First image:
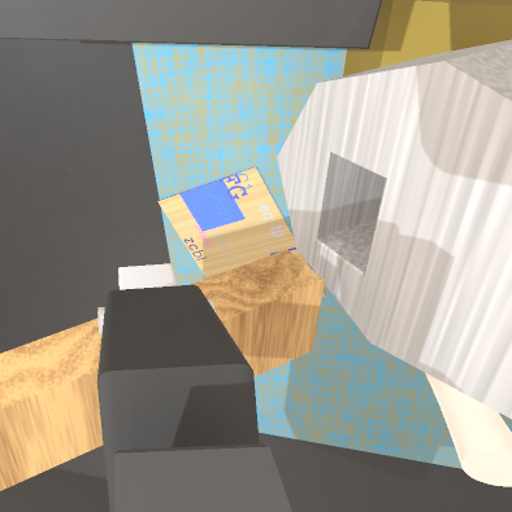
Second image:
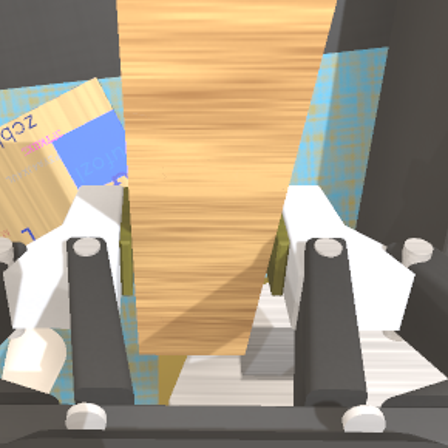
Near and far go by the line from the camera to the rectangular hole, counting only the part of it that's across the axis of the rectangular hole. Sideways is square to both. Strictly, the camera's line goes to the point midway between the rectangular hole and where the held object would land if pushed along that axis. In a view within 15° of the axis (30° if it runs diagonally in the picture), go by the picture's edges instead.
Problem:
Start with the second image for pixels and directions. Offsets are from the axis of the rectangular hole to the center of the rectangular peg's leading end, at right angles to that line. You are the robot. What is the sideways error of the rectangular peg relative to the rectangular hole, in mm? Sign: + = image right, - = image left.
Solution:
-26.6 mm
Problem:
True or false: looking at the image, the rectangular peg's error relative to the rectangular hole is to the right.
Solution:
False
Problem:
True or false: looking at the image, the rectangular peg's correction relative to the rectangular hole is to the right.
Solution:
True
